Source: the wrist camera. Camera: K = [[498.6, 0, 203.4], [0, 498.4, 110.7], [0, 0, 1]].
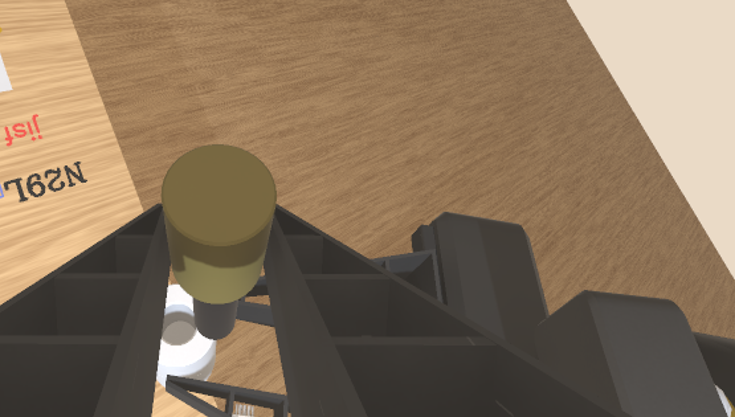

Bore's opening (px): (177, 322)
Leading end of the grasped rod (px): (214, 317)
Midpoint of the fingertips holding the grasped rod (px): (216, 231)
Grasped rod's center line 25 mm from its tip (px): (215, 290)
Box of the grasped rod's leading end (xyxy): [194, 297, 235, 339]
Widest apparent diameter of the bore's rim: 41 px
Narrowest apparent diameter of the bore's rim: 39 px
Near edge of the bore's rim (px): (178, 343)
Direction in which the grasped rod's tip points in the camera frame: [0.01, 0.63, 0.78]
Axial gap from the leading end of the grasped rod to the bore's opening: 1.9 cm
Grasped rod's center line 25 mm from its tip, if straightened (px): (215, 290)
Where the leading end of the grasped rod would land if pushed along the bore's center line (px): (214, 334)
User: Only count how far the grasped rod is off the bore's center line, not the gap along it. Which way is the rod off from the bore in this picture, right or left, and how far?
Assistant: Right, 13 mm
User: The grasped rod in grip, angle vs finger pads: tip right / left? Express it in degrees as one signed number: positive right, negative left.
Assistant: 0.0
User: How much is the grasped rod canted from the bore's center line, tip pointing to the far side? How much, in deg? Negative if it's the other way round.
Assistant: 0.0
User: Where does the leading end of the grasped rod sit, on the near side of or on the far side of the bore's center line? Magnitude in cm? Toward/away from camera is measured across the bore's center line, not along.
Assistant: 0.5 cm to the near side
